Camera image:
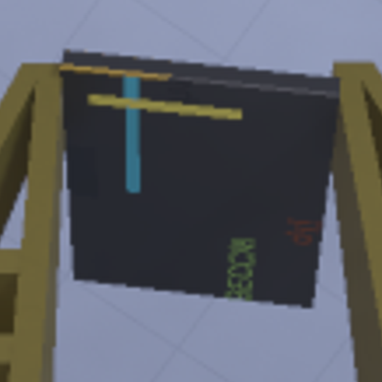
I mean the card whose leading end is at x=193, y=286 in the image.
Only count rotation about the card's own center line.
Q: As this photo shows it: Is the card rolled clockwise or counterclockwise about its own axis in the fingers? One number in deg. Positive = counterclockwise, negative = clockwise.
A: -9
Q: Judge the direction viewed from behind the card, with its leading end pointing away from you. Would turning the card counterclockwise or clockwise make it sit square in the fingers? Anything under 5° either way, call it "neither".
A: counterclockwise
